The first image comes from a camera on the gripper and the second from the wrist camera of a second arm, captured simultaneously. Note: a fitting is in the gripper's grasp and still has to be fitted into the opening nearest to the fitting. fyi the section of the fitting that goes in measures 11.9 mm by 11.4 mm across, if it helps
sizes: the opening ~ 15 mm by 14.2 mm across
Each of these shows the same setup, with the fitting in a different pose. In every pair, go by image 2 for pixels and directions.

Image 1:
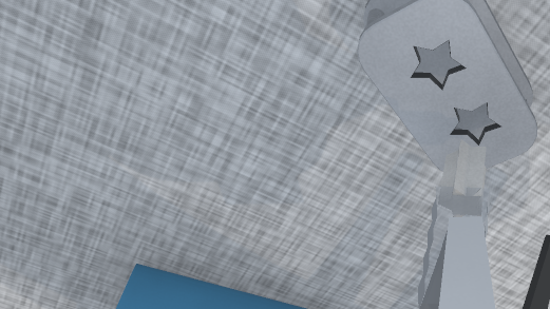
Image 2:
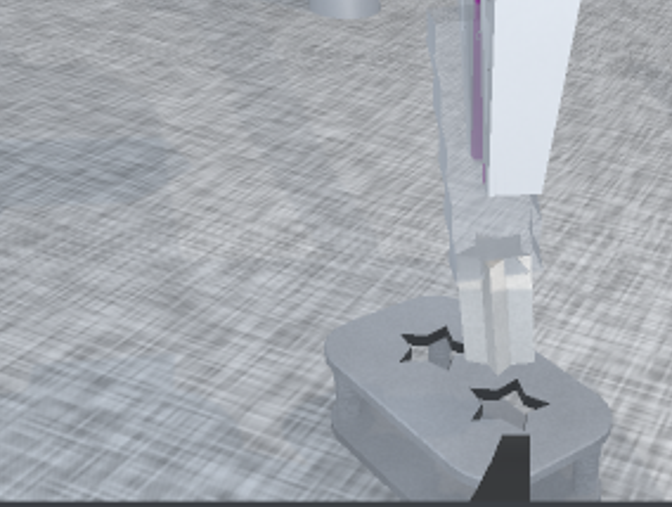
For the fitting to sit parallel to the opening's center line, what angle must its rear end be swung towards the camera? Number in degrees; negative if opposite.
-1
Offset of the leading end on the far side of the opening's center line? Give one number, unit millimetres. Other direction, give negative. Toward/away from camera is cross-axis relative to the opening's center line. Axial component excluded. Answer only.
-2.3
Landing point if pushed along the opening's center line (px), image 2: (498, 411)

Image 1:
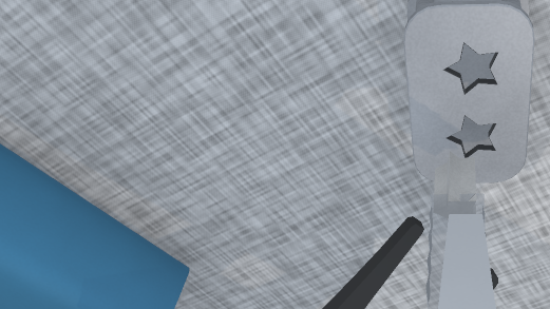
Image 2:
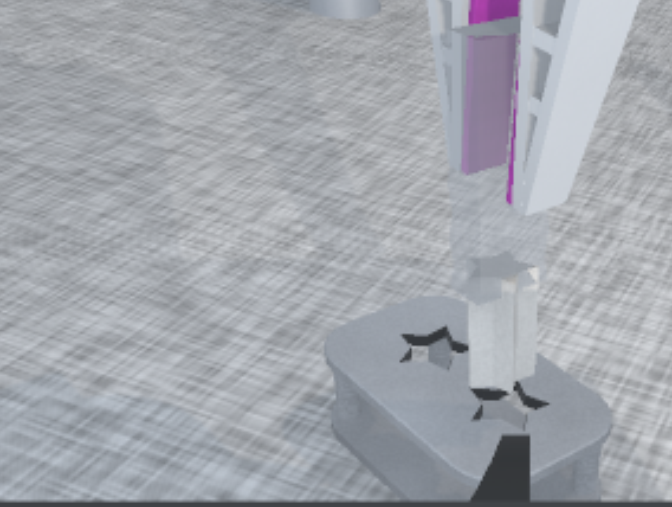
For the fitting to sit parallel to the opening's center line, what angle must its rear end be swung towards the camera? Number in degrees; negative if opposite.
2
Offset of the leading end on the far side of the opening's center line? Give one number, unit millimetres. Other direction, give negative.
-5.6
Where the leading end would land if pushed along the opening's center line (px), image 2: (496, 422)
